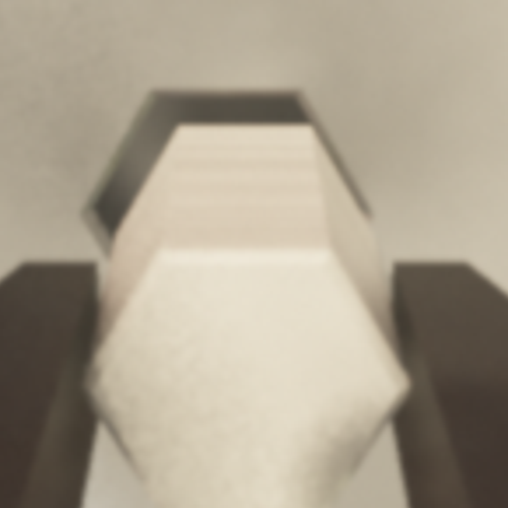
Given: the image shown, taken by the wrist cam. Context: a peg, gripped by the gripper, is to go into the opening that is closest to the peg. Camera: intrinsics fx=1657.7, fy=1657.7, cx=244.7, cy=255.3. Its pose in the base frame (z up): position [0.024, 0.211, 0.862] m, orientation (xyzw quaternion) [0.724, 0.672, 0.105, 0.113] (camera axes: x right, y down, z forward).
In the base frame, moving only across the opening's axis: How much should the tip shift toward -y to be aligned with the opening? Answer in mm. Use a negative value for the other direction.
2

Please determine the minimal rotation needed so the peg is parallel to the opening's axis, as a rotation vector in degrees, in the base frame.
[0, 0, 0]

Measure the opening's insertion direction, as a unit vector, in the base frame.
[0.00, 0.00, -1.00]

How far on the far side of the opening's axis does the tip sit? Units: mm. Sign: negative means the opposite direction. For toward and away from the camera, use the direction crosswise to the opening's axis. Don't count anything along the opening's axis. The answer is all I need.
1
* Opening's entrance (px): [226, 214]
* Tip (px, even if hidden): [245, 230]
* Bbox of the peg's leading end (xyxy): [135, 132, 354, 325]
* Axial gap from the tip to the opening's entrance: 4 mm
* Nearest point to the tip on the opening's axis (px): [226, 224]
